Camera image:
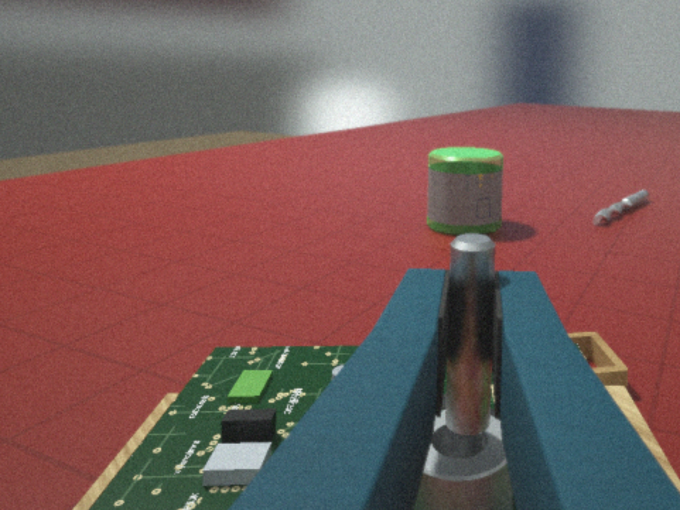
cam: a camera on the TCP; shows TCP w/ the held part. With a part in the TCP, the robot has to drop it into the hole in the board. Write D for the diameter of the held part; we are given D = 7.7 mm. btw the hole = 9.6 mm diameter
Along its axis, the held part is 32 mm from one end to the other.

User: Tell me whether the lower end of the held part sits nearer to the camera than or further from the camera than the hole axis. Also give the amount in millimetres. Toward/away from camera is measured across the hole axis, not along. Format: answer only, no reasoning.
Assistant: further, 0.4 mm
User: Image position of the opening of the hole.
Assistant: x=459, y=439
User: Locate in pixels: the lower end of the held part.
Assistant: x=467, y=426
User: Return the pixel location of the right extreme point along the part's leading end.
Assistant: x=484, y=427
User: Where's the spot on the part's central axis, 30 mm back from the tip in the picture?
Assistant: x=472, y=252
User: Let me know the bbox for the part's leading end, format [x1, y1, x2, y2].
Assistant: [451, 416, 484, 437]
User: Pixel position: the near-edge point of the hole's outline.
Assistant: x=458, y=458
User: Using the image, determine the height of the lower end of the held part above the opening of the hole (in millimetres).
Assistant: 2.0 mm
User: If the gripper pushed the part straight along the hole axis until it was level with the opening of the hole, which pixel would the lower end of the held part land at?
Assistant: x=467, y=438
